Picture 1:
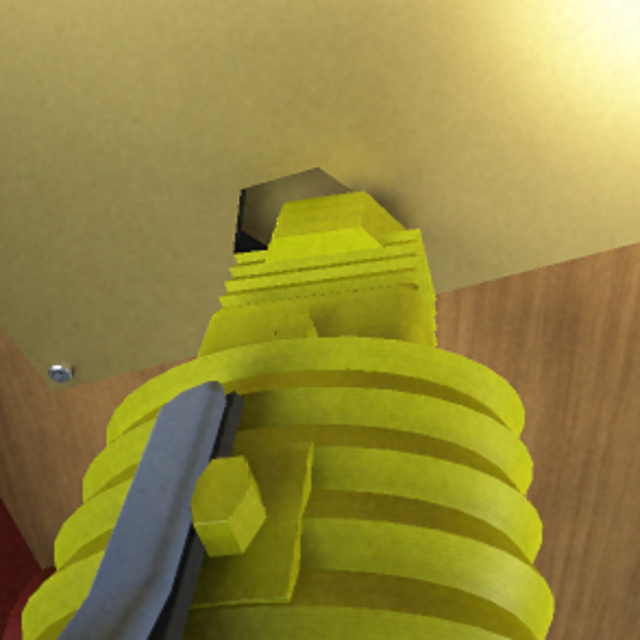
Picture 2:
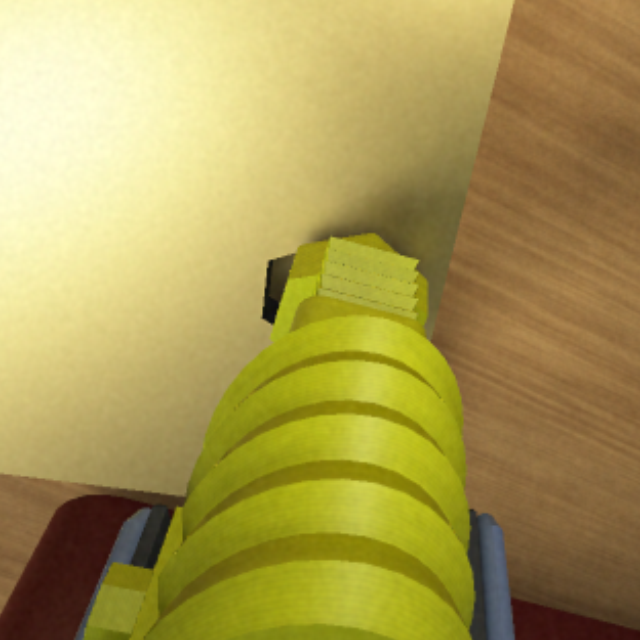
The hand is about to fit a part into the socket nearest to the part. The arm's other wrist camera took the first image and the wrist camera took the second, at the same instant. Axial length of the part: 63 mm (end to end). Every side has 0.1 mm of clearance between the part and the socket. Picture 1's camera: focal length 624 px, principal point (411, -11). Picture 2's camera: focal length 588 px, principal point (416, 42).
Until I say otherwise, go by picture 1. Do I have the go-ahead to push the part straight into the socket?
No. Turn the part 8.3° counterclockwise, as seen from its back end. Move the part 7 mm left and 1 mm towards the camera. Then guide it straight in.
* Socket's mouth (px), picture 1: (306, 232)
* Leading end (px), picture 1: (341, 248)
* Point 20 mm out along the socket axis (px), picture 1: (286, 325)
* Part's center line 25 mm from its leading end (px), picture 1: (321, 375)
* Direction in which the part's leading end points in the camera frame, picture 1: [0.01, -0.37, 0.93]
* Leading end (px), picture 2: (353, 287)
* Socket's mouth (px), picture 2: (329, 299)
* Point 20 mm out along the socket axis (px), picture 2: (311, 388)
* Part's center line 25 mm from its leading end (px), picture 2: (336, 406)
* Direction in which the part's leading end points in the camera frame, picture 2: [0.01, -0.37, 0.93]
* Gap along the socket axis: 1 mm
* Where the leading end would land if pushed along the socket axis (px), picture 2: (354, 282)
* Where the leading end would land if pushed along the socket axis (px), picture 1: (341, 243)
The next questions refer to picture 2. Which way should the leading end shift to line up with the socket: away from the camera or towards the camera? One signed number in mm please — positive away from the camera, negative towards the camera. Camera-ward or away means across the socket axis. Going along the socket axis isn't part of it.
+5
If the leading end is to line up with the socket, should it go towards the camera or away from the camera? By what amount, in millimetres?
5 mm away
